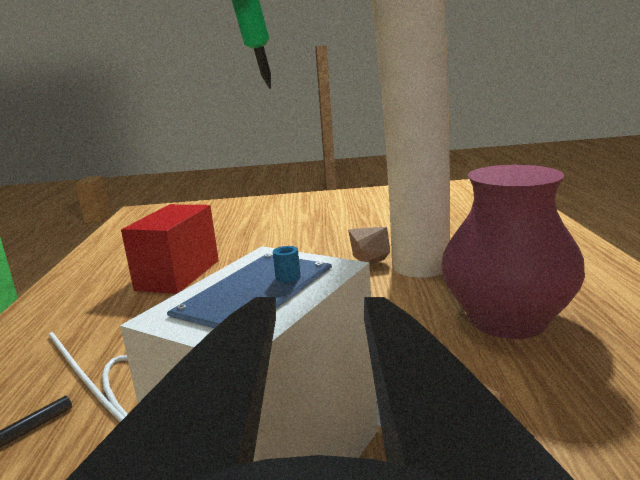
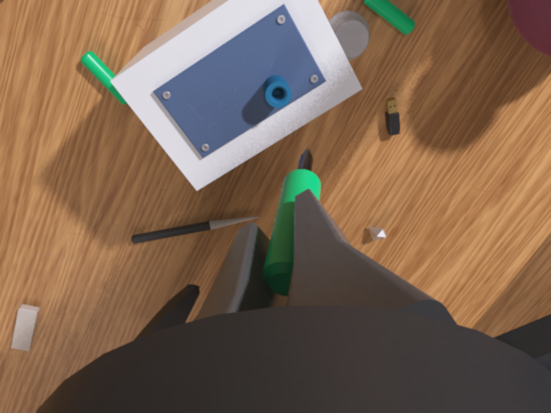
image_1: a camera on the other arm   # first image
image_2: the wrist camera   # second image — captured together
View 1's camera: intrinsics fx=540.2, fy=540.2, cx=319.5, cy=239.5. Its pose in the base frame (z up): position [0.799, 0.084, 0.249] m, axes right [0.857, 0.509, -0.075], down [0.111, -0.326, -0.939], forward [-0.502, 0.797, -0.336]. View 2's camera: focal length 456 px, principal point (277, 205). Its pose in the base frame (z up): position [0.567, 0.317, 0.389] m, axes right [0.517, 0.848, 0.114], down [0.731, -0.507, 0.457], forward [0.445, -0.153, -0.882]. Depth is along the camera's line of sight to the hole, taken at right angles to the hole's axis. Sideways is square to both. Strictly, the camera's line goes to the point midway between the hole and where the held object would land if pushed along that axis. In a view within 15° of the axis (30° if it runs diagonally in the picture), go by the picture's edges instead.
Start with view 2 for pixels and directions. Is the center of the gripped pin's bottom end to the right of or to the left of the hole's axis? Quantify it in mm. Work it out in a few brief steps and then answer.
Leading end at (308, 149), hole at (278, 94)
Gap along the axis ≈ 86.5 mm
Pushed straight in, it lands at (280, 93)
Its miss has a component of 2.4 px right
Scale that way ≈ 1.86 px/mm
Offset = 2.4 / 1.86 = 1.3 mm
Final answer: 1.3 mm right
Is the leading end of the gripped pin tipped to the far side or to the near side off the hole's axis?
Near side
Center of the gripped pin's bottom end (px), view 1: (270, 88)
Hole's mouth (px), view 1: (285, 250)
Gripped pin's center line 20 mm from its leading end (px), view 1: (259, 49)
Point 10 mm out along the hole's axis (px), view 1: (283, 233)
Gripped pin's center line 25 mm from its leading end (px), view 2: (301, 187)
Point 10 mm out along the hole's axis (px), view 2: (280, 99)
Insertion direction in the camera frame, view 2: [-0.11, -0.46, 0.88]
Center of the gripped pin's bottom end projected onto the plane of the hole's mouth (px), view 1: (286, 249)
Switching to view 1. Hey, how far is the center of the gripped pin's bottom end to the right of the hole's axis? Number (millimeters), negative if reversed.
0.7
